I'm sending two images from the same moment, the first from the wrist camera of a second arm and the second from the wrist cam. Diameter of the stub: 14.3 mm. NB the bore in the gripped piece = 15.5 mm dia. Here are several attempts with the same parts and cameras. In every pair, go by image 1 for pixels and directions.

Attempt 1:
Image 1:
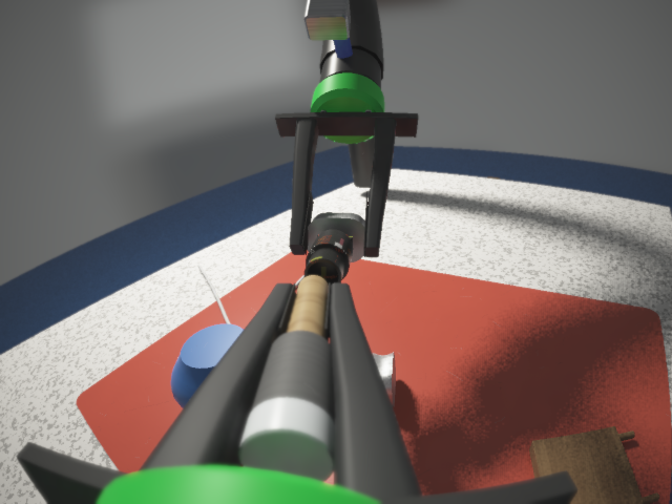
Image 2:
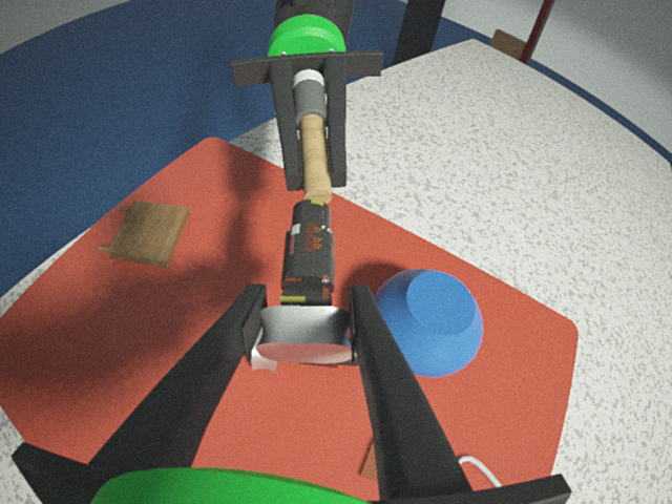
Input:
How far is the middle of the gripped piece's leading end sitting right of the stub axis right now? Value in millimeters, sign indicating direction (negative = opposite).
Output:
+3

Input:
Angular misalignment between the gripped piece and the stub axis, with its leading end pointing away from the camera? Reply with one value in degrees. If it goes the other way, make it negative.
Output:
+4
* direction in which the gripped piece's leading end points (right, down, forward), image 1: [-0.10, 0.33, -0.94]
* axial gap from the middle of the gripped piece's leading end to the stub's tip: 9 mm

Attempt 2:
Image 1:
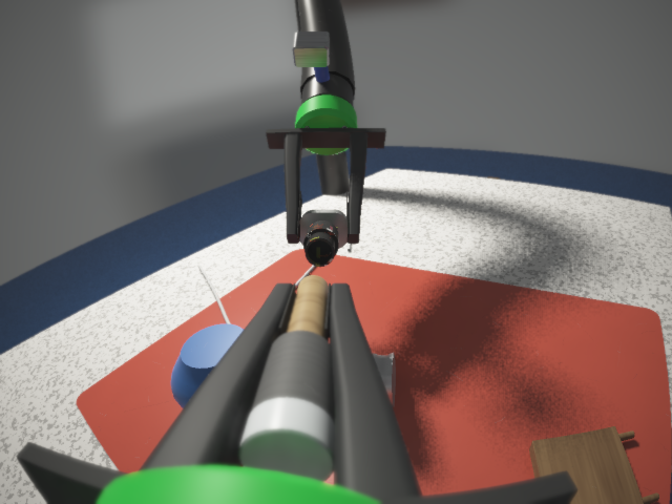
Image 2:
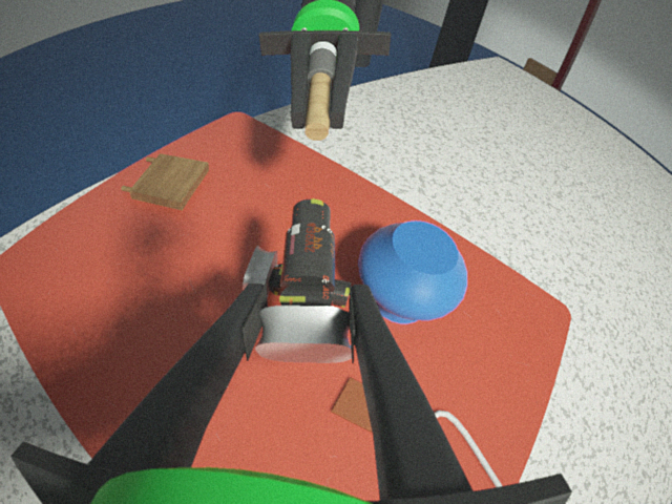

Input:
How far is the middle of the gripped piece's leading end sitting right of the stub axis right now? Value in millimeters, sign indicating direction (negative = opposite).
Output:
0

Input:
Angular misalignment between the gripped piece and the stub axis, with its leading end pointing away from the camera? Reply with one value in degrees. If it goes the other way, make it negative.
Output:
0
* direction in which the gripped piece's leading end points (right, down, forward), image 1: [0.01, 0.28, -0.96]
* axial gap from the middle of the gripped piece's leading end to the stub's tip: 59 mm

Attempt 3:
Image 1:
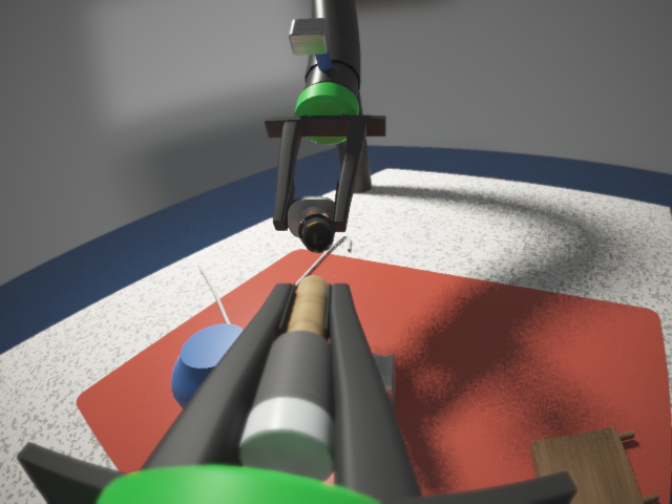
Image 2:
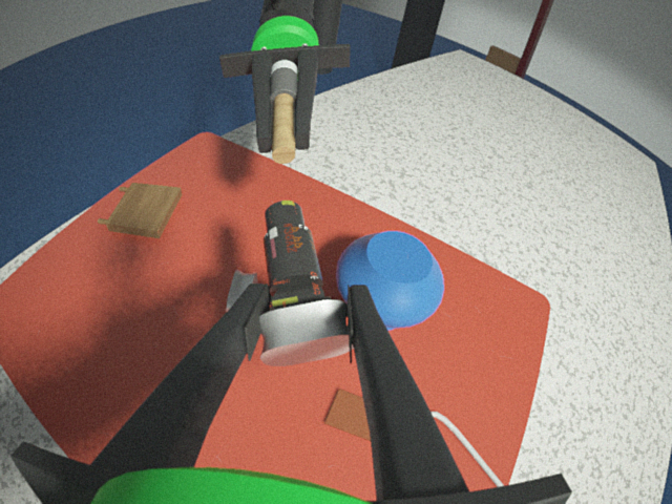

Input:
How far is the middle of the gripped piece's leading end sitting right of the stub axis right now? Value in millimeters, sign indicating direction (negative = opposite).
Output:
-2
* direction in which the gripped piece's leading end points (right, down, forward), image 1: [0.12, 0.28, -0.95]
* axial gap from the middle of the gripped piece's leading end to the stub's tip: 52 mm

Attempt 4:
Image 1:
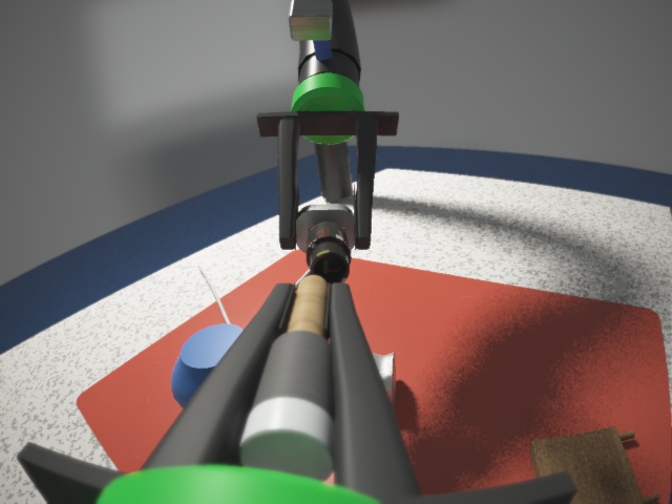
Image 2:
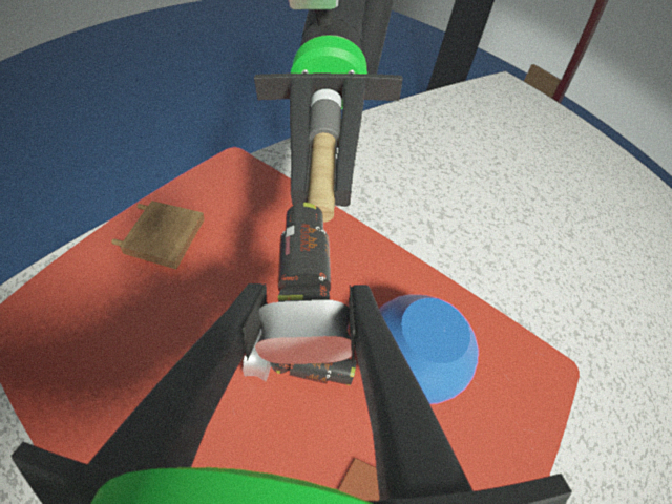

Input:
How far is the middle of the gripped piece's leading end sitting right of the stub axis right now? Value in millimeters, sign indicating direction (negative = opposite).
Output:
+7

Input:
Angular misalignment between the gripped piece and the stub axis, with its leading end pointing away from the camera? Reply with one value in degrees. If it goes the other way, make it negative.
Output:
+4
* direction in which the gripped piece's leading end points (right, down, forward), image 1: [0.07, 0.36, -0.93]
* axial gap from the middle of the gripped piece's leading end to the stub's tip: 6 mm

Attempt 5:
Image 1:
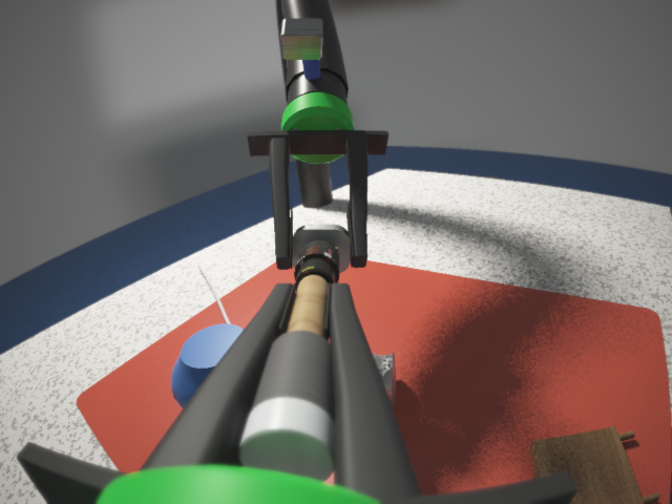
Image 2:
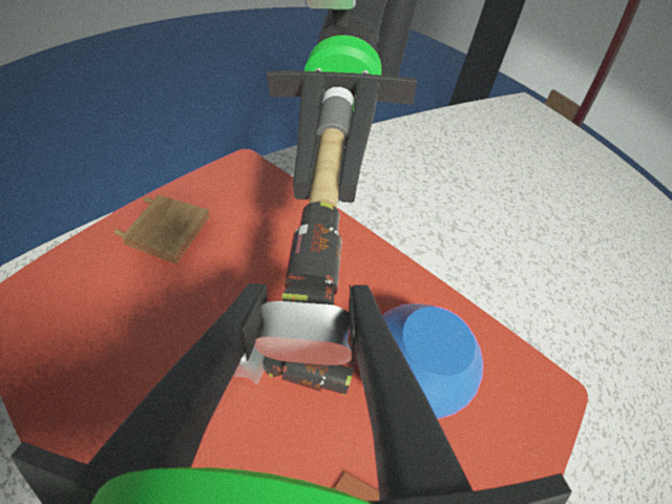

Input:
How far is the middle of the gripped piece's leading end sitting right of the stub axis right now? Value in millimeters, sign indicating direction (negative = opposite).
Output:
0

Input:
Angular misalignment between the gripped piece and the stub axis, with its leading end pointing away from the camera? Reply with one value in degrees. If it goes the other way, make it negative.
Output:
0
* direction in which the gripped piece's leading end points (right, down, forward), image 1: [0.01, 0.28, -0.96]
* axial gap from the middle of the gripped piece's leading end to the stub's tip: 3 mm

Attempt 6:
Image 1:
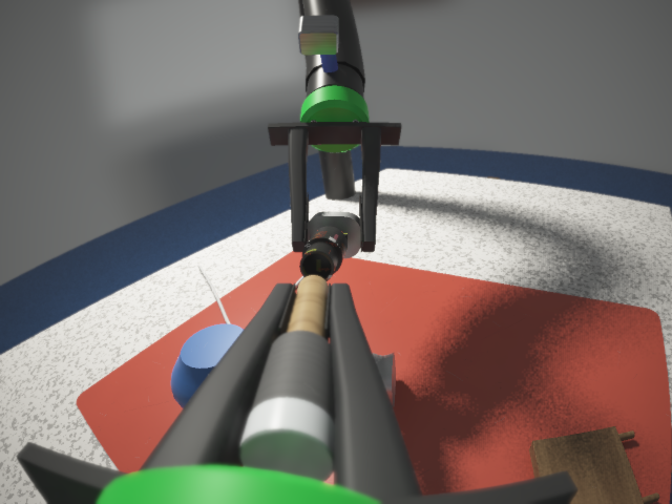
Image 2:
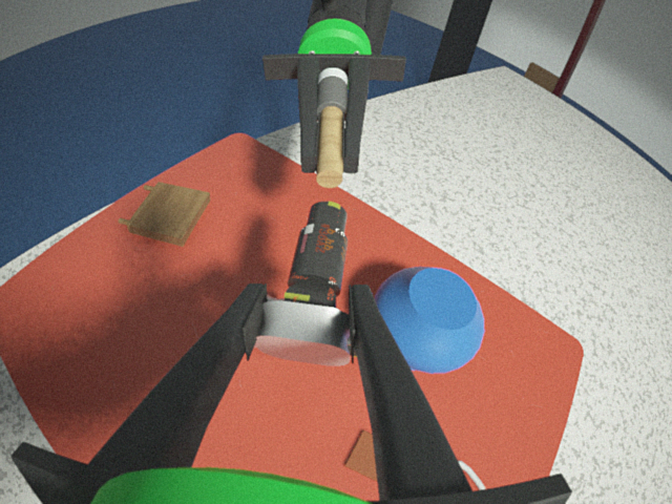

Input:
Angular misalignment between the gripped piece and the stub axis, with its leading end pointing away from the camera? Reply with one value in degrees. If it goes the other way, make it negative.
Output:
+3
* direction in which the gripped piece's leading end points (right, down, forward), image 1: [-0.12, 0.31, -0.94]
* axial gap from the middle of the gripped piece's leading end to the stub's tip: 25 mm
